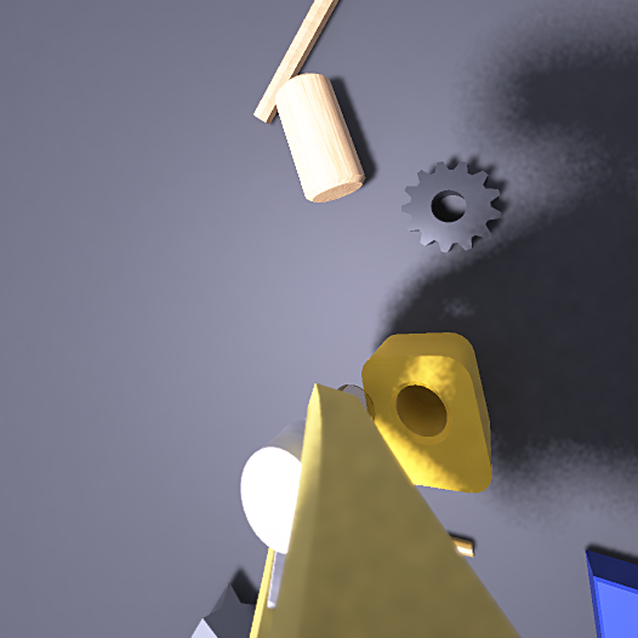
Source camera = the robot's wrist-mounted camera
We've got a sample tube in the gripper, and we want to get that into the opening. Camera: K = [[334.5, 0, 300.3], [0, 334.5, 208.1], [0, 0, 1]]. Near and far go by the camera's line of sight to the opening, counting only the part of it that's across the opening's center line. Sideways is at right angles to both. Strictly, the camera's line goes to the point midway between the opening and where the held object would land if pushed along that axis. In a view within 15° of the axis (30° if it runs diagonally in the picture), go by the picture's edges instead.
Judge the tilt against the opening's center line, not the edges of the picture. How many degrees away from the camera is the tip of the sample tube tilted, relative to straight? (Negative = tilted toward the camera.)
6°

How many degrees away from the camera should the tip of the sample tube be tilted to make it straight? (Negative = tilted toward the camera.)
-6°

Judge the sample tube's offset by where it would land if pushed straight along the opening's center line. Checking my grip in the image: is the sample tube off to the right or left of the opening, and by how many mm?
Left, 16 mm

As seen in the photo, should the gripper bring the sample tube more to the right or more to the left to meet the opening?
It should bring it more to the right.

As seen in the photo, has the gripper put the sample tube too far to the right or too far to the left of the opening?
It has put it too far to the left.

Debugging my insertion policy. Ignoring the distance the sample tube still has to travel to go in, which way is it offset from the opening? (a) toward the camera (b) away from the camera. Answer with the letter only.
b
